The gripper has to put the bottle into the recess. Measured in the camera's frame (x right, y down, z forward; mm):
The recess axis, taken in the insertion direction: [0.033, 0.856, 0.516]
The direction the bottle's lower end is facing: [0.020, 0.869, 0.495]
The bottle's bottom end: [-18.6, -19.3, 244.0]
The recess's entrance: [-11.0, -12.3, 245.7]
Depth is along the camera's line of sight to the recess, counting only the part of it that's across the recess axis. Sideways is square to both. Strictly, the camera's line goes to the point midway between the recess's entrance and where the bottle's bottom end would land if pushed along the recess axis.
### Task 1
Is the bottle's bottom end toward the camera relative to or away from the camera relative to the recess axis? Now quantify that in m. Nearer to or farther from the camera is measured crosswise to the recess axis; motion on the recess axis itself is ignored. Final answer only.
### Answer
Away, 0.0028 m

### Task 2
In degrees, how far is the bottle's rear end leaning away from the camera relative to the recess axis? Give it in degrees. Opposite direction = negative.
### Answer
1

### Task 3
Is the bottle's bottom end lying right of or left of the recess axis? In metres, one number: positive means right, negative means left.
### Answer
-0.0071

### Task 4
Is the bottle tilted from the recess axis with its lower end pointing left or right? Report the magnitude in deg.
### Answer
Left, 1°
